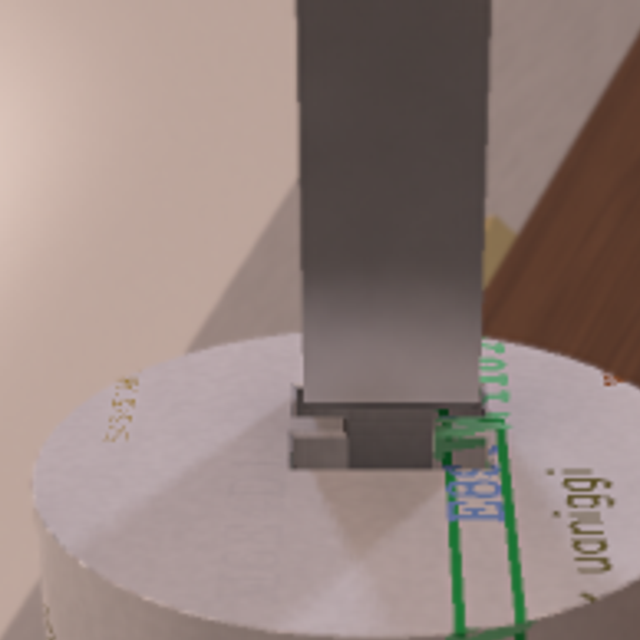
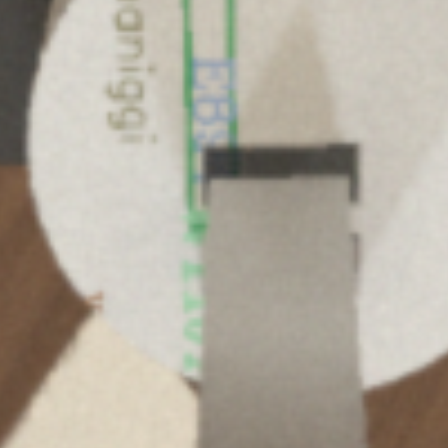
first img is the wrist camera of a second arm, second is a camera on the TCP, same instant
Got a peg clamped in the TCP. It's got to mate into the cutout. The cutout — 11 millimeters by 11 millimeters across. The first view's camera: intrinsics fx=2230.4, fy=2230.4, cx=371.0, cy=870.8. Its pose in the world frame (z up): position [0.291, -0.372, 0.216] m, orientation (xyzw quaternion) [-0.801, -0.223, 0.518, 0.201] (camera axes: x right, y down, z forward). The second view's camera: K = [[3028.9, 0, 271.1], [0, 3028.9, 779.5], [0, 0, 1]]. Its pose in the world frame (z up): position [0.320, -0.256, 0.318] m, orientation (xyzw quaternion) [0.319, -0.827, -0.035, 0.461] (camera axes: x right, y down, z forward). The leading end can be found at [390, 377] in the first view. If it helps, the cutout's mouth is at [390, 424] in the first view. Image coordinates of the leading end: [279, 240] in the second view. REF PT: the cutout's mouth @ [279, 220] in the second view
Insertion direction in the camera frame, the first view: [0.00, 0.80, 0.60]
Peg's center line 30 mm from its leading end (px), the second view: [280, 410]
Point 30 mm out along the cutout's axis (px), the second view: [281, 385]
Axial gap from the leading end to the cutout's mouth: 2.6 mm
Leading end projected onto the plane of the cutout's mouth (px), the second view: [279, 228]
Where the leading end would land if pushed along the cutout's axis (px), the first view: [390, 420]
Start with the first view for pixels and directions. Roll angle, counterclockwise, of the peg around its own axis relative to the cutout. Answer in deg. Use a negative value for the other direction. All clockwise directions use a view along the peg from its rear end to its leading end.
0
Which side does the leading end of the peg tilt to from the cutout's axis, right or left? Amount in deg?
0°
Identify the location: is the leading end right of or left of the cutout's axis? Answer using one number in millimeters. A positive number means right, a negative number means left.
0.0
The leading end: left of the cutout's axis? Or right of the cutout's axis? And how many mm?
0.0 mm
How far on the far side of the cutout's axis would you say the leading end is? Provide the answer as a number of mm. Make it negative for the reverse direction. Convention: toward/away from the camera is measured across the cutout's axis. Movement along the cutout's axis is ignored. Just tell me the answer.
0.5
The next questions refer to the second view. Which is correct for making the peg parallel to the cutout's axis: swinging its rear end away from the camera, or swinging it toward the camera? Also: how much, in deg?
0°
